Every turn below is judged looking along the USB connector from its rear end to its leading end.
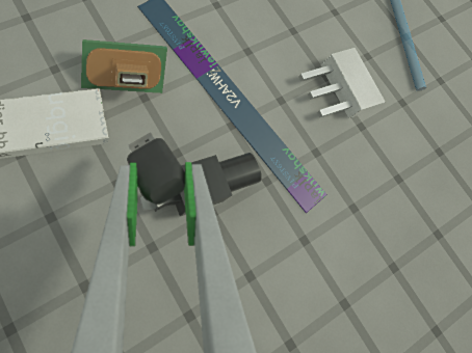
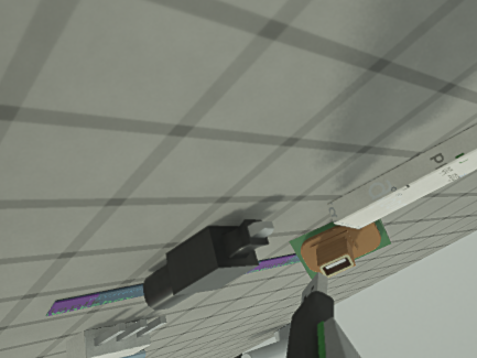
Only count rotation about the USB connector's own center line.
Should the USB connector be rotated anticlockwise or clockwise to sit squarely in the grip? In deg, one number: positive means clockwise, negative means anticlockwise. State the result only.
26
